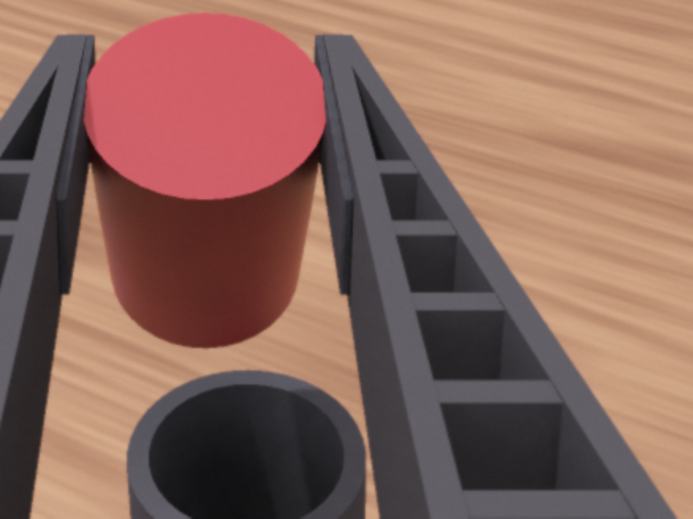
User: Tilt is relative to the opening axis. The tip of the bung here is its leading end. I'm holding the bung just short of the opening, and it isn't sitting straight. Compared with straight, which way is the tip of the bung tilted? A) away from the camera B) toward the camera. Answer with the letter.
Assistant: A
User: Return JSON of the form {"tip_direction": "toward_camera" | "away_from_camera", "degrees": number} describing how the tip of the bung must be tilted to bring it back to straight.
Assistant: {"tip_direction": "toward_camera", "degrees": 18}
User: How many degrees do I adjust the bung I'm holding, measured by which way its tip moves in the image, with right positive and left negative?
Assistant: 2°
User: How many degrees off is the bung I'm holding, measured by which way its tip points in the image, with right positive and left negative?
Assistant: -2°
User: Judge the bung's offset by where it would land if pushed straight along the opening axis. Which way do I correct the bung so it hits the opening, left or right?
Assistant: right
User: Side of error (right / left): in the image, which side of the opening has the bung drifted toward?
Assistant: Left
